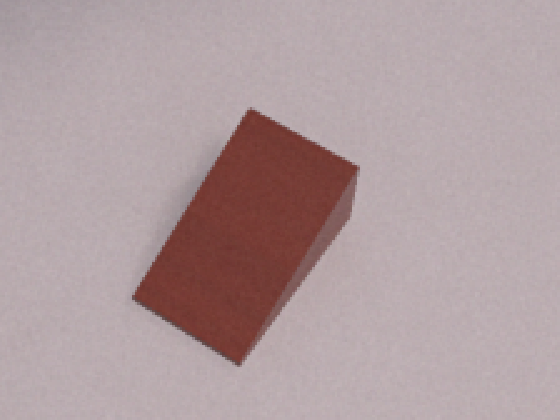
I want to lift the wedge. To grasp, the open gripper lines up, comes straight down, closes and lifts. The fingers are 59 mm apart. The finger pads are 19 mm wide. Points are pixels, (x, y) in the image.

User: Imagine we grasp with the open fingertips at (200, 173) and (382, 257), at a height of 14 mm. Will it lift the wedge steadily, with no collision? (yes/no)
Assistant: yes
